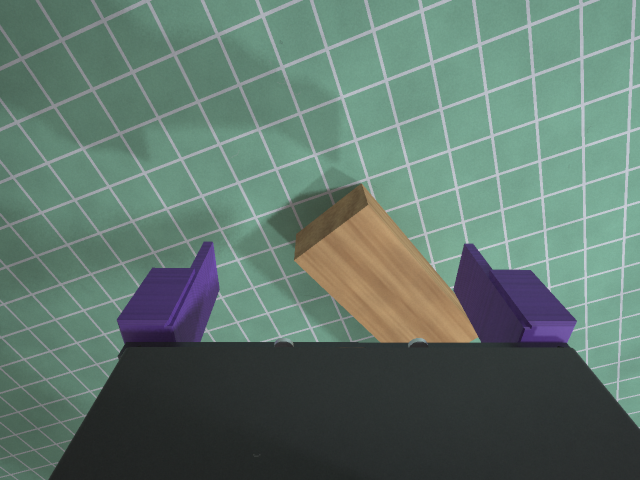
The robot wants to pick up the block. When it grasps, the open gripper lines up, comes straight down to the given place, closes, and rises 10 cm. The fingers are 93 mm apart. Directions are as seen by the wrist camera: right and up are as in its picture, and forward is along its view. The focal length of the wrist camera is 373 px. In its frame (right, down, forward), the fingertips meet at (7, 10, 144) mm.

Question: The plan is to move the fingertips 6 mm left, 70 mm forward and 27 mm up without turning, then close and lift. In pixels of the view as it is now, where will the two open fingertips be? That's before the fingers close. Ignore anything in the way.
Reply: (240, 210) and (403, 211)

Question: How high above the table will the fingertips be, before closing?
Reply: 7 mm

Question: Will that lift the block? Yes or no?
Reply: No
